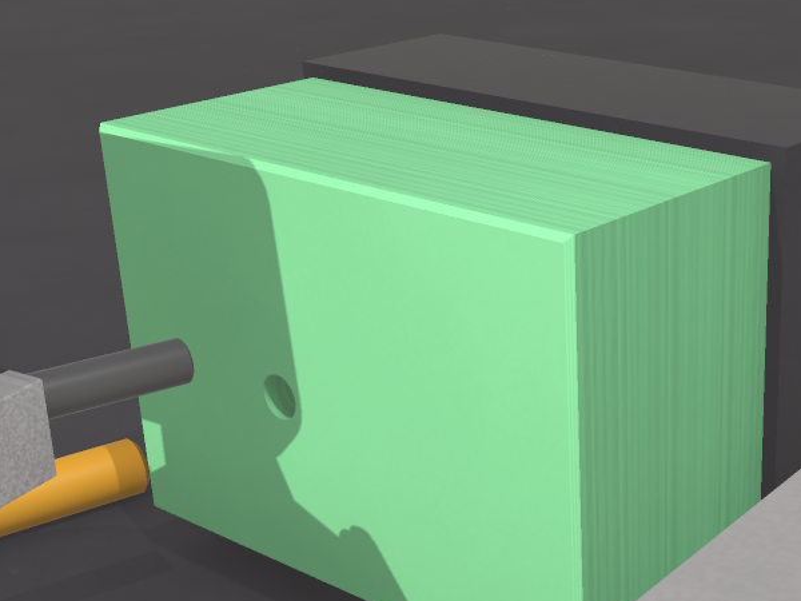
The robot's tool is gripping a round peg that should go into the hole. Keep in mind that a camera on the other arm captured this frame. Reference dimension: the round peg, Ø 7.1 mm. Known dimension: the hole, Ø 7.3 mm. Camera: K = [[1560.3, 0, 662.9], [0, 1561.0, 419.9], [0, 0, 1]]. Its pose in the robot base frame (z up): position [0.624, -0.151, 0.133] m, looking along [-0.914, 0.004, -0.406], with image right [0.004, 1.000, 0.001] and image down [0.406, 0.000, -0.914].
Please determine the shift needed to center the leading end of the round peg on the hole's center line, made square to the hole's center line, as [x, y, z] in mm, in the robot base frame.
[6.4, 8.4, -6.2]
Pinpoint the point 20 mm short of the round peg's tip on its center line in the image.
(51, 393)
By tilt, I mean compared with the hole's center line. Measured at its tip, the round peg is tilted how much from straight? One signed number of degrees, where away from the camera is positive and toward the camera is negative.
-11°
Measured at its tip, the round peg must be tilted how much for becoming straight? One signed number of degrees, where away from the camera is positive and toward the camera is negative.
+11°
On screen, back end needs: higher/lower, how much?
Lower, 6°
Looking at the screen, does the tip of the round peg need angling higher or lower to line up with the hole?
Higher
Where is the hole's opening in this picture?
(279, 397)
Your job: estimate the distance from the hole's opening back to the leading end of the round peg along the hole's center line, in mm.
8 mm
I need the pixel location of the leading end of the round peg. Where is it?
(184, 360)
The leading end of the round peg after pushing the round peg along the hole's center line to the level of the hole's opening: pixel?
(230, 343)
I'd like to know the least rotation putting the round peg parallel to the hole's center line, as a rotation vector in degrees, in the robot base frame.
[0, 0, 12]
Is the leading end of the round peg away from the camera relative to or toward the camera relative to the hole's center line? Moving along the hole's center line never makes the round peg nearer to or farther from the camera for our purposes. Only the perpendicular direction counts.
away
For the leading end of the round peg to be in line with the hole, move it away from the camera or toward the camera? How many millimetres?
toward, 7 mm
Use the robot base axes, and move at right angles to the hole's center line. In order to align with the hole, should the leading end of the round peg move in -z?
yes
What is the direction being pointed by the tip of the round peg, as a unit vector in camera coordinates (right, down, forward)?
[0.76, -0.26, 0.60]
